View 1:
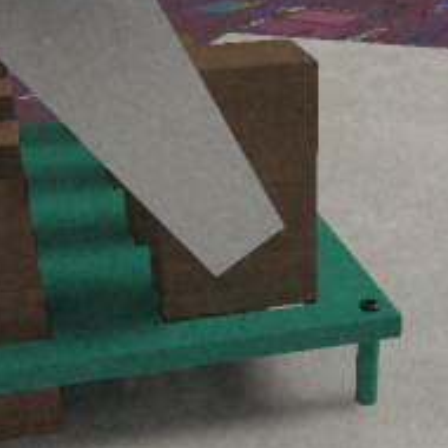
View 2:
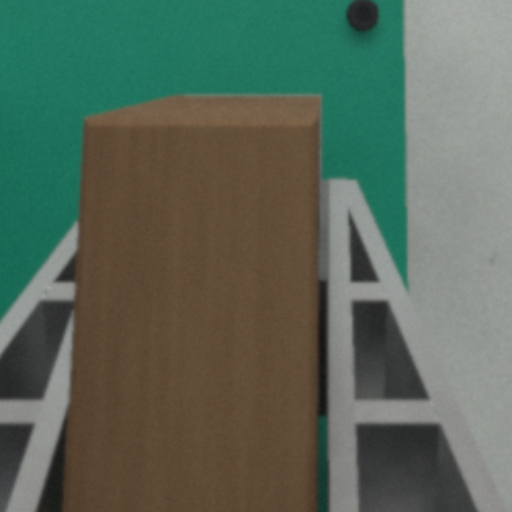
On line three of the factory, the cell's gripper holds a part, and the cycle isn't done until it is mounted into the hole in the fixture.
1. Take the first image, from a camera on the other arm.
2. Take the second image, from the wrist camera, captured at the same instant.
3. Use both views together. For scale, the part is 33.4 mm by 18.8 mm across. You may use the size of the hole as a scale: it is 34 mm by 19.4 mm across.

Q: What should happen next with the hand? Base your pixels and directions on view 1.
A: It's lined up and straight, so slide it straight in.
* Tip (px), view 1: (233, 294)
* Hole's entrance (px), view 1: (231, 294)
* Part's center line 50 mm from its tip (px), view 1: (222, 61)
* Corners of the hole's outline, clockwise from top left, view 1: (149, 286), (293, 268), (317, 303), (163, 323)
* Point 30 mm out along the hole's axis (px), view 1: (225, 162)
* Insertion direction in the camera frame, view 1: [0.01, 0.83, 0.55]
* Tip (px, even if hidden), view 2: (244, 233)
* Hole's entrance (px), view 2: (243, 235)
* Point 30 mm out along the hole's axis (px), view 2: (220, 287)
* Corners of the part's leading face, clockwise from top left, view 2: (178, 100), (315, 100), (314, 374), (169, 374)
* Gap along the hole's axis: 0.2 mm
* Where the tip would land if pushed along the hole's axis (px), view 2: (244, 233)
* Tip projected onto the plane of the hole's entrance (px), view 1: (233, 294)
